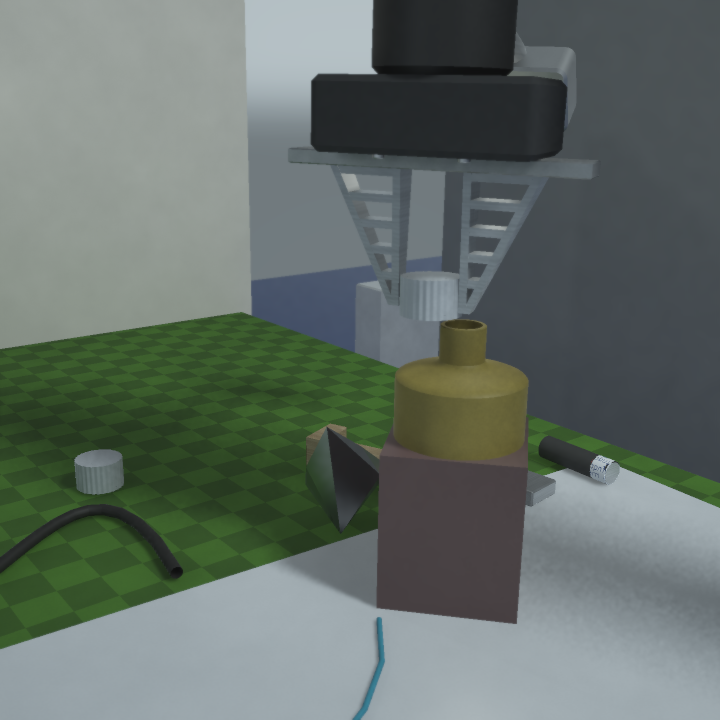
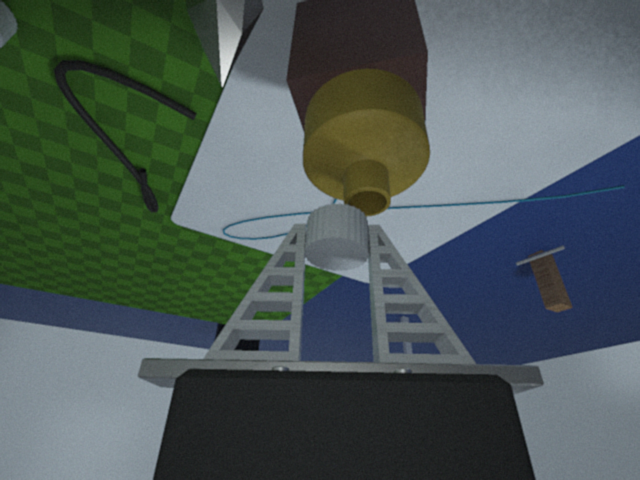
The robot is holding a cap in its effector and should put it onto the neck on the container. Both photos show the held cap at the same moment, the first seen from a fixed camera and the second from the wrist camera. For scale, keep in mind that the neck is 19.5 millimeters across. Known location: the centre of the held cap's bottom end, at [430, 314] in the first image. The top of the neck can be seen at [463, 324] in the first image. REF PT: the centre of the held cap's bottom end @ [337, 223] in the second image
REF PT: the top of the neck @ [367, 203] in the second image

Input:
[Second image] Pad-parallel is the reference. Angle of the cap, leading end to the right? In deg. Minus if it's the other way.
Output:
2
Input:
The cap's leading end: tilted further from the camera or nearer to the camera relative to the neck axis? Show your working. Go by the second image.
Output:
Leading end at [337, 223]
10 mm back along its center line: [336, 242]
If it were straight, that would be at [337, 242]
The difference has a component of 0.4 px nearer to the camera
At about 1.29 px/mm, that's 0.4 / 1.29 = 0.3 mm
Its back end leans asin(0.3 / 10) = 2° that way, so its leading end points further from the camera
Answer: further
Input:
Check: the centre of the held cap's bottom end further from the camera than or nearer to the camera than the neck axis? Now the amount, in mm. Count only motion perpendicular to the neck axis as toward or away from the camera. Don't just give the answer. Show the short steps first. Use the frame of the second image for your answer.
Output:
The second image: leading end at [337, 223], neck at [367, 203]
The first image: leading end at [430, 314], neck at [463, 324]
Let g be the gap along the axis, d the offset away from the second image's camera, and s the offset to the right in the second image
s ≈ -12.7 mm
In the second image it looks 7.4 mm out along the axis: 0.79 g + 0.62 d + 0.03 s = 7.4
In the first image it looks 3.5 mm out along the axis: 0.97 g - 0.23 d - 0.05 s = 3.5
Solving: g = 4.6 mm, d = 6.7 mm
Answer: further, 6.7 mm
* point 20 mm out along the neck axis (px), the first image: [465, 277]
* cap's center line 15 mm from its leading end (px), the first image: [431, 278]
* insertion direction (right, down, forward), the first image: [-0.01, 0.96, 0.28]
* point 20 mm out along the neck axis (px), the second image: [369, 244]
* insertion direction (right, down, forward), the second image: [0.03, -0.85, 0.53]
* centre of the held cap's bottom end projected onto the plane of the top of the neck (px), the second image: [337, 214]
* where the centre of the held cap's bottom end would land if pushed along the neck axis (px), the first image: [430, 325]
